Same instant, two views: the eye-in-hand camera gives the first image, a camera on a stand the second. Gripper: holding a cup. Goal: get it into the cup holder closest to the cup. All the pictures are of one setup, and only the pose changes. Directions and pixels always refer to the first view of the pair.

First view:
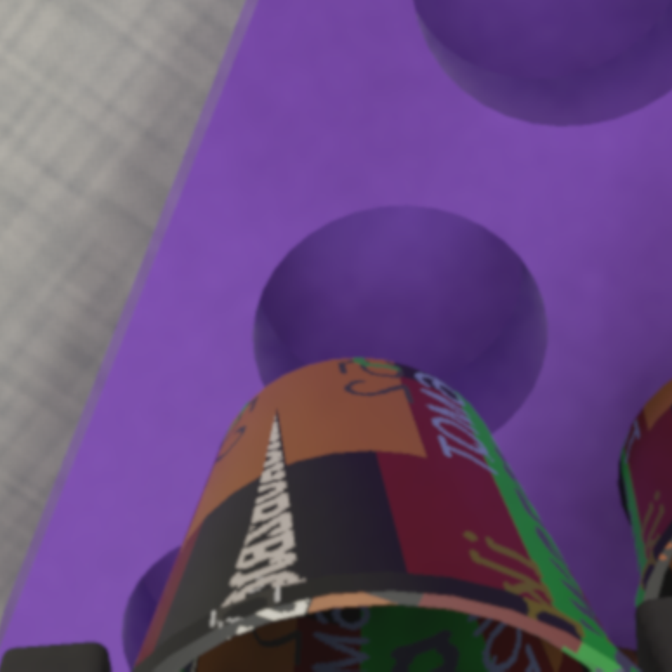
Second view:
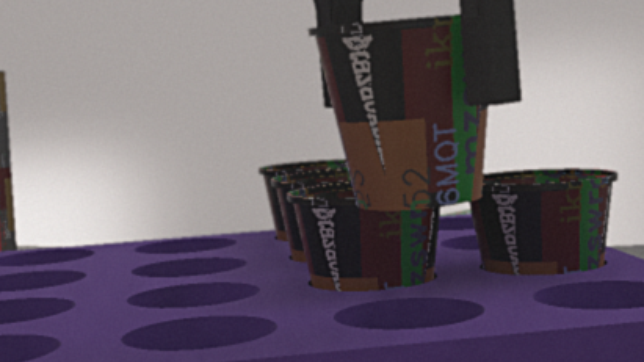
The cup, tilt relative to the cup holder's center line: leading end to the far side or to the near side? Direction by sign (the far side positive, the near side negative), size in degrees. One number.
2
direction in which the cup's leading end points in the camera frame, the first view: [0.04, -0.27, 0.96]

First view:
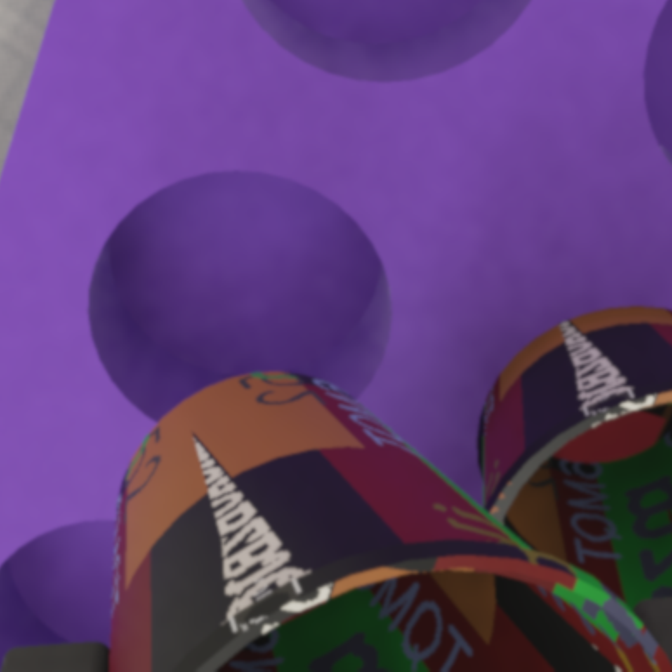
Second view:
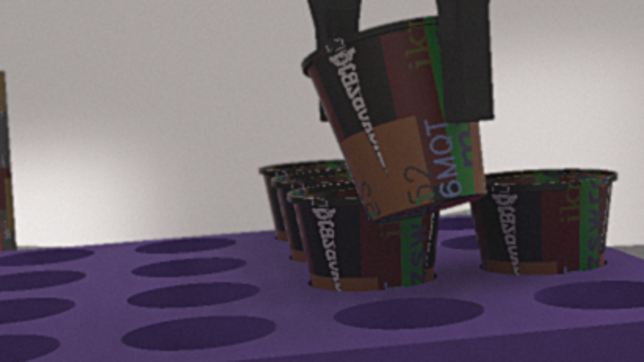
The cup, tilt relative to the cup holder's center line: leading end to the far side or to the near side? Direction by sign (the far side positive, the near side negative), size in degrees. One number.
4
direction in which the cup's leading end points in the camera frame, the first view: [-0.24, -0.20, 0.95]

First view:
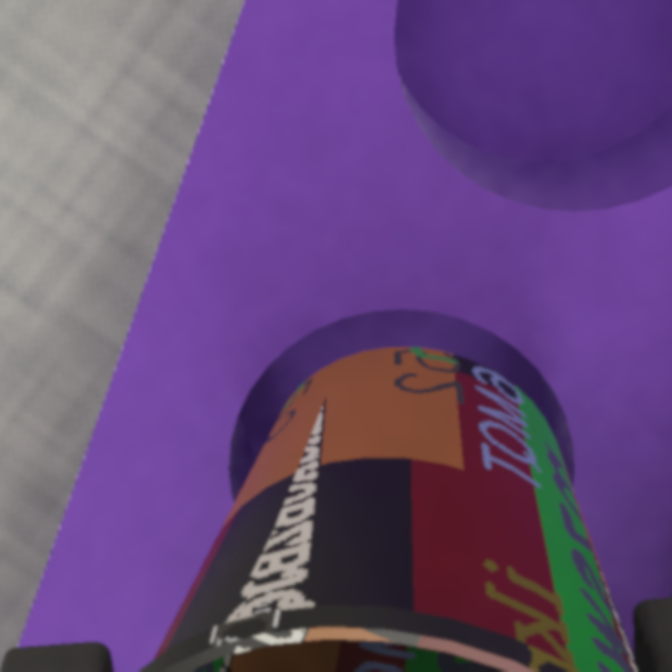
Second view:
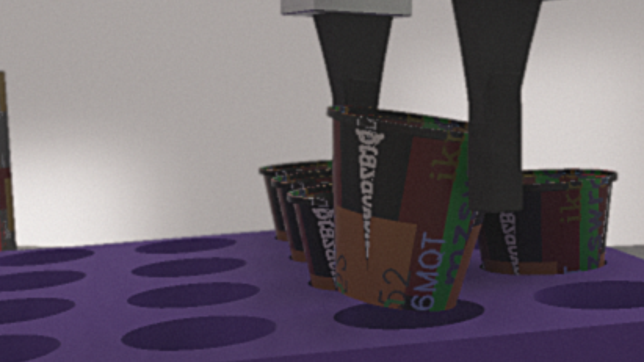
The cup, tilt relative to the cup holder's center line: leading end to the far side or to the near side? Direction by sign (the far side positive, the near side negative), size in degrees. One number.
-8
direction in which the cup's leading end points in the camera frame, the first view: [0.17, -0.34, 0.92]
